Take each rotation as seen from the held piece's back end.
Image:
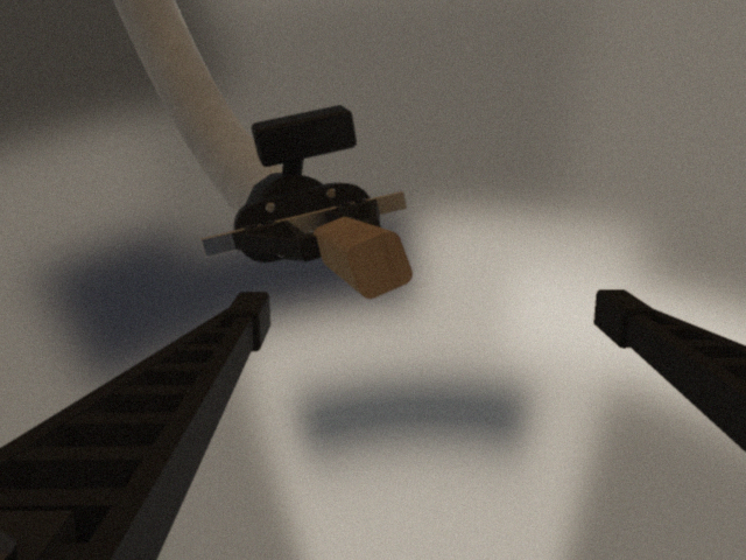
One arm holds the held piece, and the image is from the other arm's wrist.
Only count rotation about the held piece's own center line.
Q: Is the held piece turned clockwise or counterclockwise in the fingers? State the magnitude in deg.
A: Clockwise, 8.7 deg
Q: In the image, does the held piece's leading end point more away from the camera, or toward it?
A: Toward
